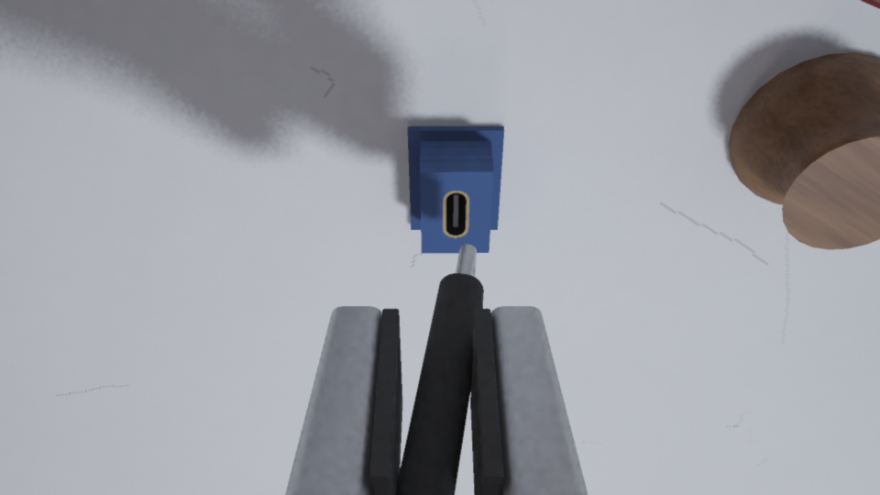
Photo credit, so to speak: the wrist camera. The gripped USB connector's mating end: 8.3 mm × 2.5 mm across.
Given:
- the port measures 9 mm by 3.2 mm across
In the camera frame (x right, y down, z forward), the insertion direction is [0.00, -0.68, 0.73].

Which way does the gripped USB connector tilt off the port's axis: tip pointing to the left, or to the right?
Right
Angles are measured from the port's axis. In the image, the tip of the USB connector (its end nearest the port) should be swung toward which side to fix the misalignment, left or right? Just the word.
left
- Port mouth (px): (455, 214)
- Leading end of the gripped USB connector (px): (467, 262)
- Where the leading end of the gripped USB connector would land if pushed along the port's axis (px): (466, 219)
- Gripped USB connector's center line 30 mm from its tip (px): (436, 434)
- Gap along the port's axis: 10.0 mm
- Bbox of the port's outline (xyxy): [445, 192, 466, 235]
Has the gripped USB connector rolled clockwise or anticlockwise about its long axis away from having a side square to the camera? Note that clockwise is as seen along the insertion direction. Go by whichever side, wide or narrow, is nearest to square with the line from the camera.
Anticlockwise
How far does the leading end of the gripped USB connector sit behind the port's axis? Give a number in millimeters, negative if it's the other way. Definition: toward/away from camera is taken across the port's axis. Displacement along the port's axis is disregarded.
1.0
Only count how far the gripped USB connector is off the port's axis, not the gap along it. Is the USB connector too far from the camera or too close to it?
Too far from the camera, by 1.0 mm.
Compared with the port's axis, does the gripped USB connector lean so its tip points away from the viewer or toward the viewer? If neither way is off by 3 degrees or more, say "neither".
neither
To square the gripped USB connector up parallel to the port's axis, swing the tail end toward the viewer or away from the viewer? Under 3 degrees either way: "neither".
neither
